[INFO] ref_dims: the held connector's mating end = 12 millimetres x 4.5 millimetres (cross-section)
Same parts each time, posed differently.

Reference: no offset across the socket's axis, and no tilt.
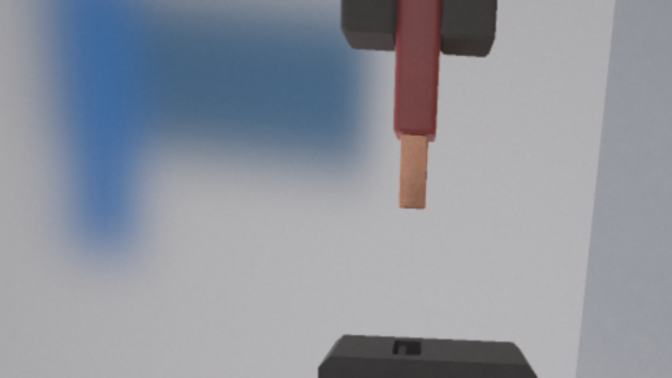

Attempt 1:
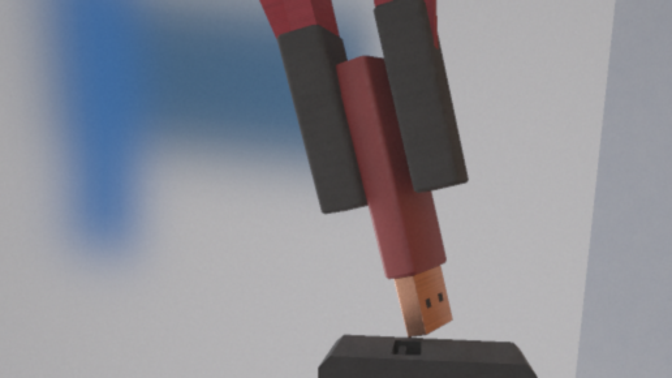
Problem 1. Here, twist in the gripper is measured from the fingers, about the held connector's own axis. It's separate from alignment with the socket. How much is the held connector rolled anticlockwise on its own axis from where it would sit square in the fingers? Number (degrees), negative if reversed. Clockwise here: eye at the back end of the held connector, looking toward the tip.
-16.6
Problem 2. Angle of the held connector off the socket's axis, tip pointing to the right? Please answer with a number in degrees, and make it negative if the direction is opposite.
15.5
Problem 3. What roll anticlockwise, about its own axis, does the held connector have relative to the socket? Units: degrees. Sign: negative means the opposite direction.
-28.6
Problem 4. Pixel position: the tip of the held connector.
(431, 328)
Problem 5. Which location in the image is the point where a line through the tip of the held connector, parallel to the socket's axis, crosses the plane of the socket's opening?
(430, 335)

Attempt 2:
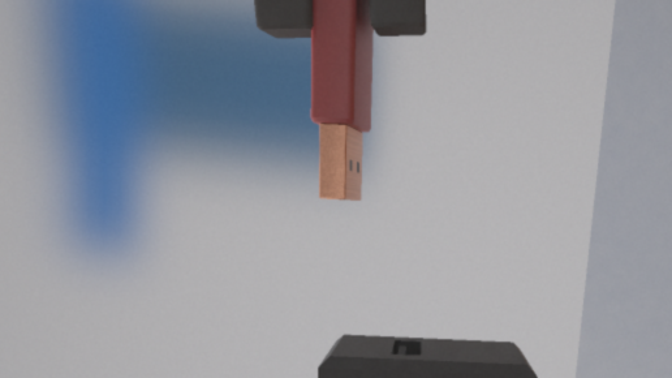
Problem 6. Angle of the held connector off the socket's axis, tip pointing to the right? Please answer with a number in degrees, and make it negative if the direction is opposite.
0.0
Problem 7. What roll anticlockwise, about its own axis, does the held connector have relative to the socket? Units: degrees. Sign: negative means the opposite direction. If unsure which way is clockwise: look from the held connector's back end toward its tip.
-7.3
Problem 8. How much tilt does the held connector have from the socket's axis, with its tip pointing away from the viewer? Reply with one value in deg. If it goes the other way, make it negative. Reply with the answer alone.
0.0
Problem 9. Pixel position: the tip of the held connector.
(341, 199)
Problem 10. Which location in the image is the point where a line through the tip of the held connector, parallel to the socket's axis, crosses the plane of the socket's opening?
(338, 346)

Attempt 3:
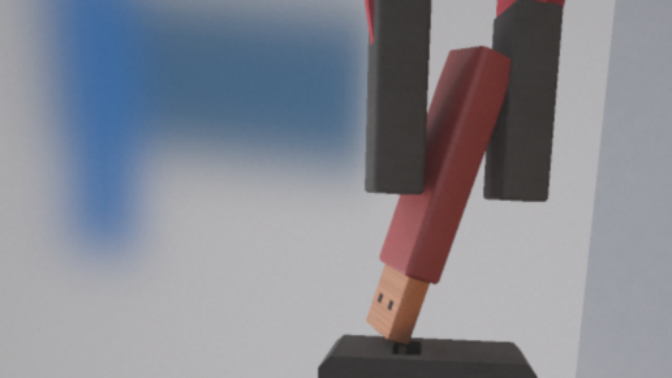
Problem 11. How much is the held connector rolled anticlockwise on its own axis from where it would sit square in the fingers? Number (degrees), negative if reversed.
13.0
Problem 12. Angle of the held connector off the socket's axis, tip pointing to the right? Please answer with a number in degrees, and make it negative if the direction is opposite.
-16.8
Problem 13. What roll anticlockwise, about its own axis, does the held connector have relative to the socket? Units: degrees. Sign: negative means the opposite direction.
25.3
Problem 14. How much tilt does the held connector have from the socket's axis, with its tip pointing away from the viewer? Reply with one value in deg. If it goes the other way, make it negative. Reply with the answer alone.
-0.4
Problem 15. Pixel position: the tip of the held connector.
(386, 333)
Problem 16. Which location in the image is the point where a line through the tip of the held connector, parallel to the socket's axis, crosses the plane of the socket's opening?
(385, 344)

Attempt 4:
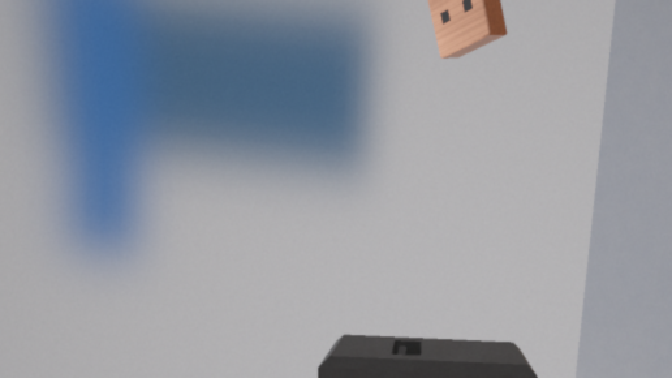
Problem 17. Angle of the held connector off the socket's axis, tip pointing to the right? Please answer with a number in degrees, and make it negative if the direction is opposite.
16.3
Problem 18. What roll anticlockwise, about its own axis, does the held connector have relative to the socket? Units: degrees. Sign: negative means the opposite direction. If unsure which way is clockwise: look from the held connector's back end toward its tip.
42.3
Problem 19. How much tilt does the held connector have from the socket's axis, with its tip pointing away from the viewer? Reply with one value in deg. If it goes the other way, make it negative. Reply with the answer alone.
-0.4
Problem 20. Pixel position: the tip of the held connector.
(473, 47)
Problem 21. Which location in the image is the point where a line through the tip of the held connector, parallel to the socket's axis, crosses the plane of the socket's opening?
(456, 350)

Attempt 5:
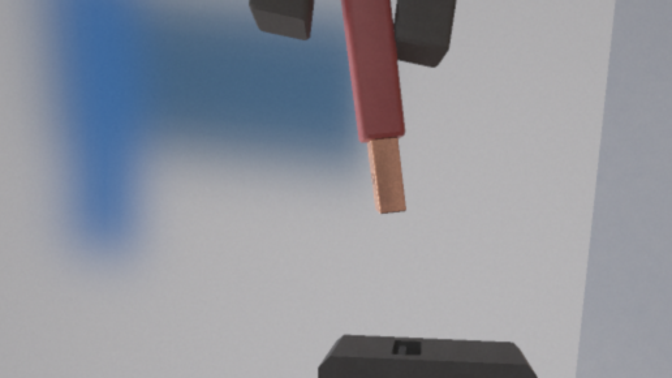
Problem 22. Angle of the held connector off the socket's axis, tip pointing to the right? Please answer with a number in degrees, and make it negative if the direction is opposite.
8.9
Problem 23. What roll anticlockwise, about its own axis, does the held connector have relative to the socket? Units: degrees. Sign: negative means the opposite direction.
7.7
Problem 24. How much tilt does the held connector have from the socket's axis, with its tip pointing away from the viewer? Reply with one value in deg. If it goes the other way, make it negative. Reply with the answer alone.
2.7
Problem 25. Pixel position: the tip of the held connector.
(390, 211)
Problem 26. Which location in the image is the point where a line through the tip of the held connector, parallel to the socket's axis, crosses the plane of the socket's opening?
(386, 347)

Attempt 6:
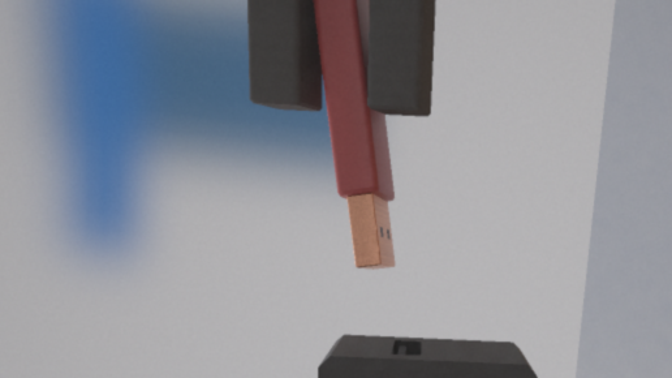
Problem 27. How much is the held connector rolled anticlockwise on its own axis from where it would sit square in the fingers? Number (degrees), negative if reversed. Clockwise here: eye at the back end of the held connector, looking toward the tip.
-0.6
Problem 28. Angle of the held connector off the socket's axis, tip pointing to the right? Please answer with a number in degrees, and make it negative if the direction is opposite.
8.8
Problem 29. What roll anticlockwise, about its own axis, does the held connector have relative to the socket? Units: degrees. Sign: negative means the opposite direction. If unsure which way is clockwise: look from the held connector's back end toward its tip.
-8.7
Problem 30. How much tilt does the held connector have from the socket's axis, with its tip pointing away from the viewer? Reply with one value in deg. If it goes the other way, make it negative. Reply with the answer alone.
-8.0
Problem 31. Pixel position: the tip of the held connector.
(376, 267)
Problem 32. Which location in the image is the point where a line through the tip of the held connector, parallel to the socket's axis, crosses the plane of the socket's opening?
(374, 348)

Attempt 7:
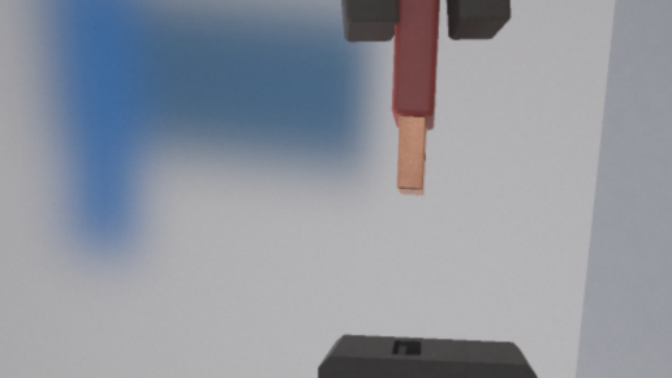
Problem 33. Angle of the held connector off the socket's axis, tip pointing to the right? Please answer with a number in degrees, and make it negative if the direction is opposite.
-0.3
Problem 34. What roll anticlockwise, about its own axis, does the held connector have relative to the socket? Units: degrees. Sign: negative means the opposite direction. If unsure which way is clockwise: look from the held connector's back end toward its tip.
-0.6
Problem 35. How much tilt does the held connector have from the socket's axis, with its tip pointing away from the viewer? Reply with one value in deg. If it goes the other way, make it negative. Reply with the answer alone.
-3.8
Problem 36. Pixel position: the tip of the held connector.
(410, 192)
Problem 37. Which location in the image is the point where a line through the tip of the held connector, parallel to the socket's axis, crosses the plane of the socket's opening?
(404, 345)
